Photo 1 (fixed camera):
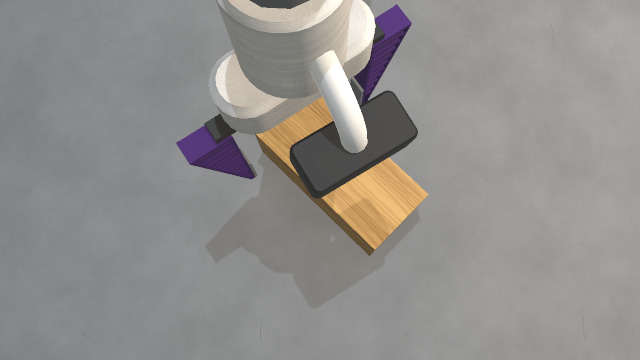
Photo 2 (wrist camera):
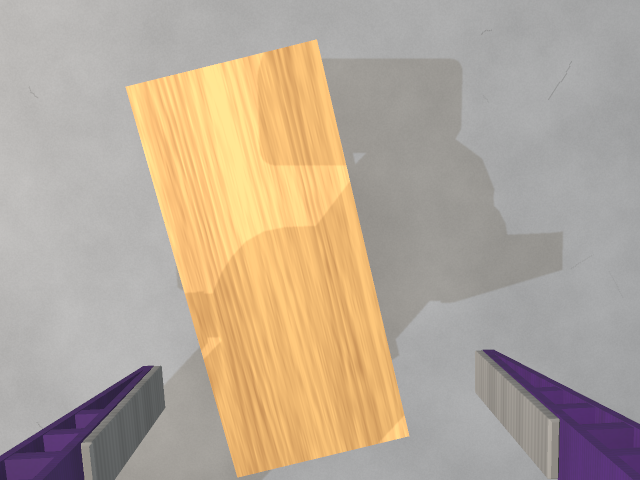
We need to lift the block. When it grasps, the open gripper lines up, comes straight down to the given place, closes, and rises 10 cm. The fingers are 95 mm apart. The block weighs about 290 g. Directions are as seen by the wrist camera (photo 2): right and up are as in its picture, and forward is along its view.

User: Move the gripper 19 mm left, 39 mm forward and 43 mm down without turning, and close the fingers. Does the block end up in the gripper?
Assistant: No.

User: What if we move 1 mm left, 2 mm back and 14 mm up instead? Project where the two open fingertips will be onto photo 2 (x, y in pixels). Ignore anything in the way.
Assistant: (157, 342) and (473, 327)

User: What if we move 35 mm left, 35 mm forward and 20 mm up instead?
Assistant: (109, 301) and (351, 290)
